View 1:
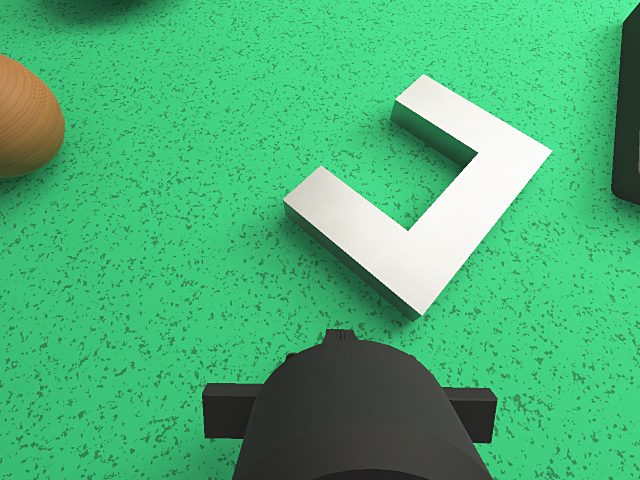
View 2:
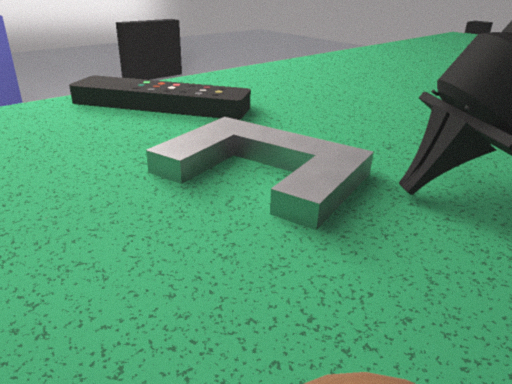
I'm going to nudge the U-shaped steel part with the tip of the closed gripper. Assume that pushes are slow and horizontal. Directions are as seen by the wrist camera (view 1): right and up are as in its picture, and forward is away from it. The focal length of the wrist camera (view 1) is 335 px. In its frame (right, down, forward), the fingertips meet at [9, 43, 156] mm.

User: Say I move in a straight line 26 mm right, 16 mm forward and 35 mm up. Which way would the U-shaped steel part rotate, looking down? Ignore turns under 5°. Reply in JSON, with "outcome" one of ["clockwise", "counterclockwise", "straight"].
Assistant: {"outcome": "straight"}

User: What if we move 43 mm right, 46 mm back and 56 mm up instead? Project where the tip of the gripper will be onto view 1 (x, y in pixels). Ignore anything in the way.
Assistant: [479, 200]
